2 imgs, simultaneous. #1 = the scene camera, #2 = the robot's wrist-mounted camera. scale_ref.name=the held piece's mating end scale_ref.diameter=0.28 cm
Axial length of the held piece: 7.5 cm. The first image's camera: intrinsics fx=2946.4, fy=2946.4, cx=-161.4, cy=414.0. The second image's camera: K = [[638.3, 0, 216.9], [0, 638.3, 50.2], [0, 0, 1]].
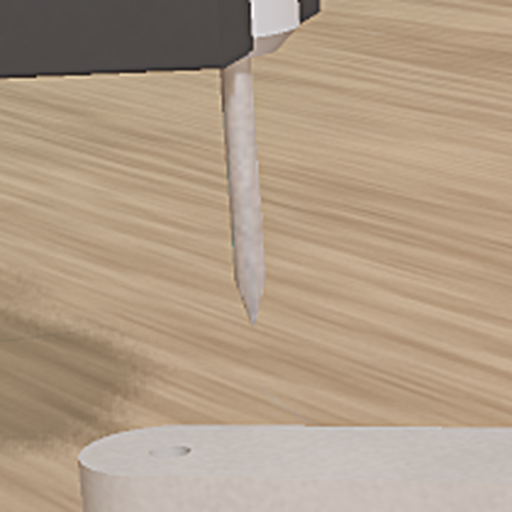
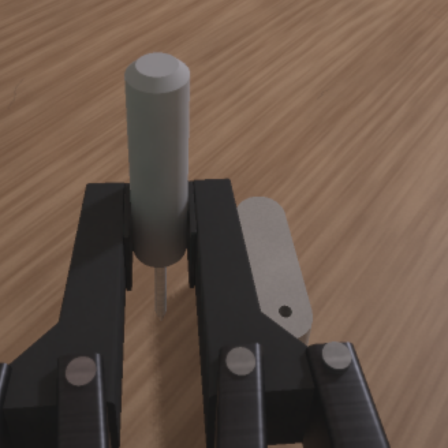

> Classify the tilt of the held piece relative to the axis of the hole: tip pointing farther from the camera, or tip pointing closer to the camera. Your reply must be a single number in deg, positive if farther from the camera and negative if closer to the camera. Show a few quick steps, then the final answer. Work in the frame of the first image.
If it were straight, the held piece would be seen about 76° from end-on
It's seen about 76° from end-on
Its top leans 76 - 76 = 0°
=> 0

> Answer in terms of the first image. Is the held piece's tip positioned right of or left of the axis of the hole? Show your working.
Tip at (253, 324), hole at (170, 451)
Gap along the axis ≈ 2.5 mm
Pushed straight in, it lands at (255, 351)
Its miss has a component of 92.3 px right
Scale that way ≈ 11.7 px/mm
Offset = 92.3 / 11.7 = 7.9 mm
=> right

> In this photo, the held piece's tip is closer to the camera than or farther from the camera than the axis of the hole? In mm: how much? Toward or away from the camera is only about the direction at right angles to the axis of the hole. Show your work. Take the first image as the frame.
The first image: tip at (253, 324), hole at (170, 451)
The second image: tip at (161, 320), hole at (285, 311)
Let g be the gap along the axis, d the offset away from the first image's camera, and s the offset to the right in the first image
s ≈ 7.9 mm
In the first image it looks 10.9 mm out along the axis: 0.96 g + 0.28 d = 10.9
In the second image it looks -28.9 mm across the axis (right is positive): -0.8 d - 0.6 s = -28.9
Solving: g = 2.5 mm, d = 30.2 mm
=> farther, 30.2 mm
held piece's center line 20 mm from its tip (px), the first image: (238, 106)
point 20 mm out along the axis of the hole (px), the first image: (151, 211)
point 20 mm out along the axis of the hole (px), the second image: (293, 258)
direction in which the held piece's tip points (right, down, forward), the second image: [-0.04, 0.84, 0.54]
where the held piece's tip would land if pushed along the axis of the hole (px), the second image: (161, 326)

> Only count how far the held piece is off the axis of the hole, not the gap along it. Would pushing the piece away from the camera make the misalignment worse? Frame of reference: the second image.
No

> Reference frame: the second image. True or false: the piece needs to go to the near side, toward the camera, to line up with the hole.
False
